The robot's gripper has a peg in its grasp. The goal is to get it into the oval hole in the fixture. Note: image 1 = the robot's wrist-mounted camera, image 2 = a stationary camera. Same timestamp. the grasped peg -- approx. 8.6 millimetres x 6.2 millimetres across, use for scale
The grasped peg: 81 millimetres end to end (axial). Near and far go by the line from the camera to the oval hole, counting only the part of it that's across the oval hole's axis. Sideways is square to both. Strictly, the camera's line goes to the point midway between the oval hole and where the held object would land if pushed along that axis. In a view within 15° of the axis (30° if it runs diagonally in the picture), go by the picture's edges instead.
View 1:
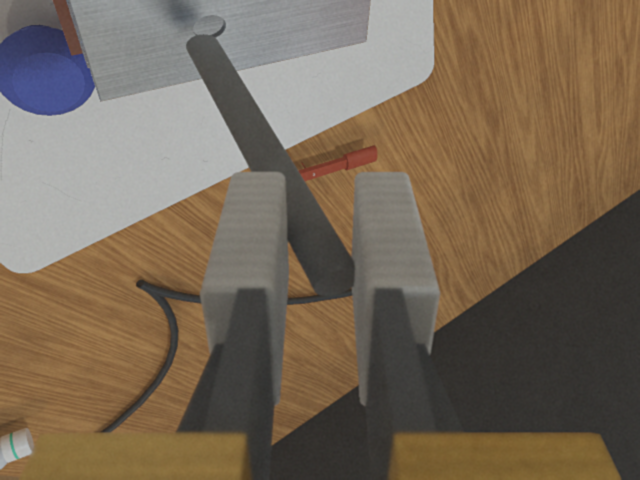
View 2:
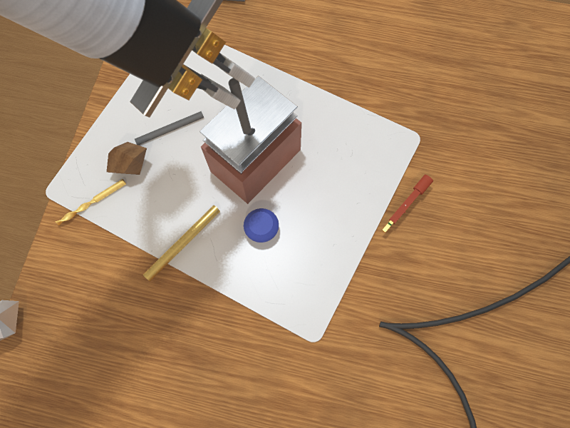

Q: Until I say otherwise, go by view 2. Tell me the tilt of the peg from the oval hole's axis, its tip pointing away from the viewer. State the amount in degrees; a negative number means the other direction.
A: 0

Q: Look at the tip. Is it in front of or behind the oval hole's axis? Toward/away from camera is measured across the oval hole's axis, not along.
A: in front

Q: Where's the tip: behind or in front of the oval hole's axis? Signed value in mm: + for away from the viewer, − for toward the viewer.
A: -3

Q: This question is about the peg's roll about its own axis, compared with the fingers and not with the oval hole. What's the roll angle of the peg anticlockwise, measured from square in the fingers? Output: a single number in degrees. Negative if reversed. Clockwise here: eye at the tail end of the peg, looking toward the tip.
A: -12

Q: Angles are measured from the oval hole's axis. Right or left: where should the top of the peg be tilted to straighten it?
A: right

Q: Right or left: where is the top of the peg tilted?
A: left

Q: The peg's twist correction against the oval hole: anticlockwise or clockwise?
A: The twist correction is anticlockwise.

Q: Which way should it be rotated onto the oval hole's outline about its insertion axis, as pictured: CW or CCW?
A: CCW
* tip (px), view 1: (202, 46)
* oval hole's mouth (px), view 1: (209, 27)
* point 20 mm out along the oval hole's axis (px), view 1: (236, 66)
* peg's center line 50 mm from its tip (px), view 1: (271, 165)
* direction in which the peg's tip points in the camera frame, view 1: [-0.40, -0.68, 0.61]
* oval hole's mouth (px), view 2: (251, 131)
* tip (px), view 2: (247, 130)
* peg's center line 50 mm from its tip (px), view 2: (239, 102)
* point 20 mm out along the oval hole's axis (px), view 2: (249, 121)
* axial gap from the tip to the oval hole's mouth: 8 mm
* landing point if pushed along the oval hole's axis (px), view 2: (247, 134)
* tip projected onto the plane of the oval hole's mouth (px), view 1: (193, 31)

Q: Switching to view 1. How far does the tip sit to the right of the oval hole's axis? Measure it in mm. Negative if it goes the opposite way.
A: -4

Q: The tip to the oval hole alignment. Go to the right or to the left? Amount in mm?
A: right, 4 mm
